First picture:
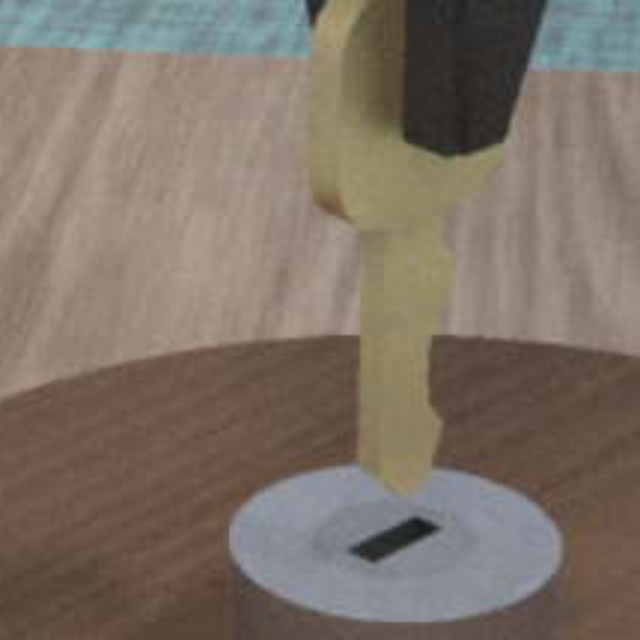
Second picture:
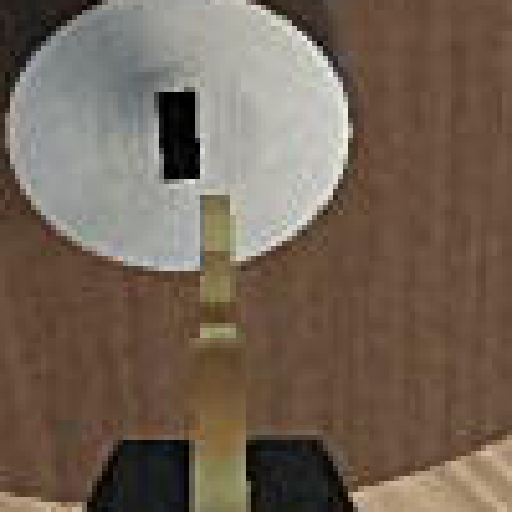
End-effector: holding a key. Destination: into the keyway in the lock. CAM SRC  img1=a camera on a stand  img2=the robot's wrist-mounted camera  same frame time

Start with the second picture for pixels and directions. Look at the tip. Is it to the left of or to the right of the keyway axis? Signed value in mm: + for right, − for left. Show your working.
Tip at [214, 207], keyway at [178, 136]
Gap along the axis ≈ 7.2 mm
Pushed straight in, it lands at [214, 158]
Its miss has a component of 35.5 px right
Scale that way ≈ 11.42 px/mm
Offset = 35.5 / 11.42 = 3.1 mm
Answer: 3.1
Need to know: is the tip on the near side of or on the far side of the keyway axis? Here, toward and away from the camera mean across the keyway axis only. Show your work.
The second picture: tip at [214, 207], keyway at [178, 136]
The first picture: tip at [402, 487], keyway at [394, 539]
Let g be the gap along the axis, d the offset away from the second picture's camera, and s the offset to the right in the second picture
s ≈ 3.1 mm
In the second picture it looks 6.1 mm out along the axis: 0.56 g + 0.83 d - 0.01 s = 6.1
In the first picture it looks 4.6 mm out along the axis: 0.88 g - 0.34 d - 0.32 s = 4.6
Solving: g = 7.3 mm, d = 2.5 mm
Answer: far side
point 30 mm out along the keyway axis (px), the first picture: [402, 230]
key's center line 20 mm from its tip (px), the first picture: [407, 278]
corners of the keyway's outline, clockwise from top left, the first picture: [345, 551], [415, 516], [443, 528], [373, 564]
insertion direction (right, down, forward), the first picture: [0.00, 0.95, 0.32]
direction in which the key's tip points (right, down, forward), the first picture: [0.00, 0.95, 0.32]
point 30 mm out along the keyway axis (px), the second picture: [177, 356]
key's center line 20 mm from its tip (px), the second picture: [217, 357]
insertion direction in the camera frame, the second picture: [-0.01, -0.71, 0.70]
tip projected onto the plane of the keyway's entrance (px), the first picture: [400, 560]
